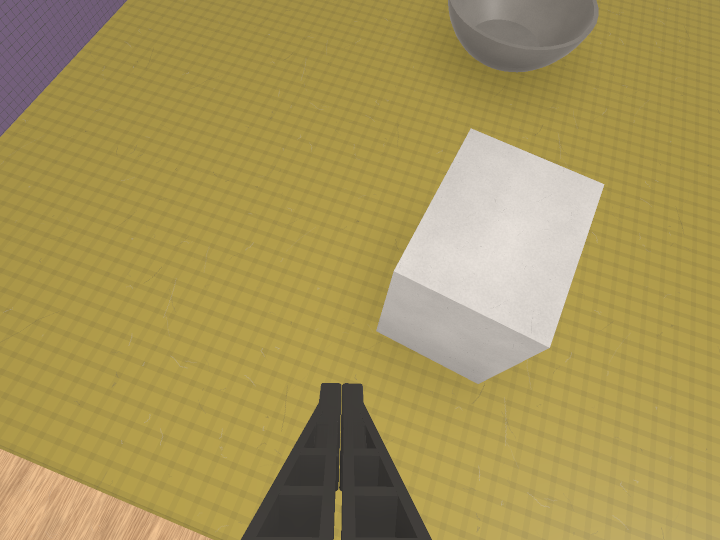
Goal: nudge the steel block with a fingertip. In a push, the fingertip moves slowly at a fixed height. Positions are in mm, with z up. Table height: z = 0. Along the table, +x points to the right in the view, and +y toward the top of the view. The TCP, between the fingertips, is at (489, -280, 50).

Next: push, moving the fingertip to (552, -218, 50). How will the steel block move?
It slides along with almost no turn.

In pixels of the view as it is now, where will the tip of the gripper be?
(477, 262)

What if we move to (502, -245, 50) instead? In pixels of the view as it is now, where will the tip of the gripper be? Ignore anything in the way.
(373, 316)

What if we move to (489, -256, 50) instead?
(342, 339)

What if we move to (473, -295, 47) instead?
(302, 437)

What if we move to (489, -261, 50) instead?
(342, 351)

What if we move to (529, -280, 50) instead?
(439, 398)

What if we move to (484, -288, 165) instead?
(313, 357)

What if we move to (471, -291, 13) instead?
(303, 431)
